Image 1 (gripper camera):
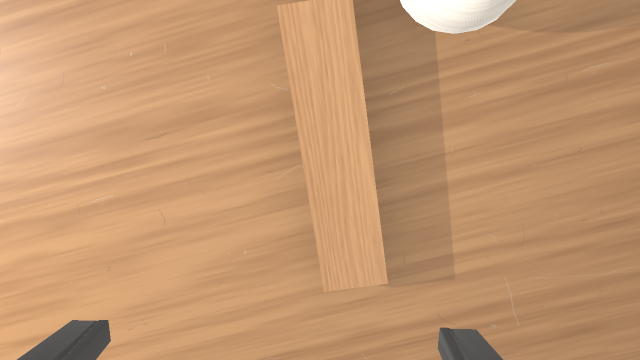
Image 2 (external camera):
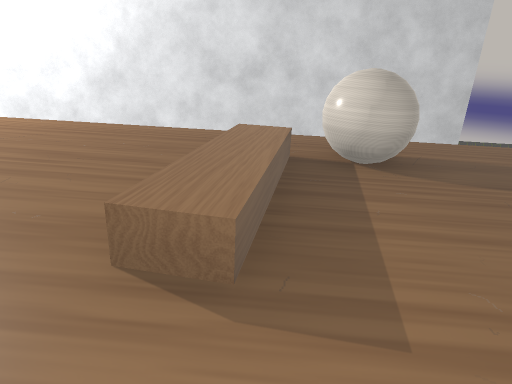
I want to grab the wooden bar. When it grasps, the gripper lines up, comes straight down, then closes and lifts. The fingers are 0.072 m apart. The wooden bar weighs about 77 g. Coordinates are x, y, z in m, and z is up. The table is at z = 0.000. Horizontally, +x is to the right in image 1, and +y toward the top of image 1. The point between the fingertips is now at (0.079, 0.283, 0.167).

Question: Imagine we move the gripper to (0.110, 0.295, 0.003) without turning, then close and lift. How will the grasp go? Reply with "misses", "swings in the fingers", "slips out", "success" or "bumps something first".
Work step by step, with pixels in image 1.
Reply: Open fingertips: (296, 147) and (419, 150)
Their height above the table: 0.003 m
Way in: clear.
The fingers overlap it by 0.017 m from their tips.
Width at the pads: 0.038 m
Once gripped, the pads press on it about 5° from head-on.
Weight: about 77 g
Center of mass: (336, 152), 0.002 m horizontally from the middle of where it's gripped
The pads can hold that.
Answer: success

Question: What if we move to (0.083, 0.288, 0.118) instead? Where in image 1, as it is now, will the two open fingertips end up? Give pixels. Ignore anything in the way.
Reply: (191, 227) and (409, 232)

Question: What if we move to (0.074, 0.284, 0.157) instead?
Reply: (108, 301) and (405, 307)

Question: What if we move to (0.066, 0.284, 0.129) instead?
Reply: (128, 253) and (362, 258)

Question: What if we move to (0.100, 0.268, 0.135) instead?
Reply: (235, 312) and (474, 317)

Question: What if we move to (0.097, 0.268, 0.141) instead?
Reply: (222, 322) and (470, 328)

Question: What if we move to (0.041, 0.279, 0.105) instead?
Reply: (91, 237) and (288, 242)

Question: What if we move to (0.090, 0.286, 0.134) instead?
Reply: (201, 253) and (446, 258)
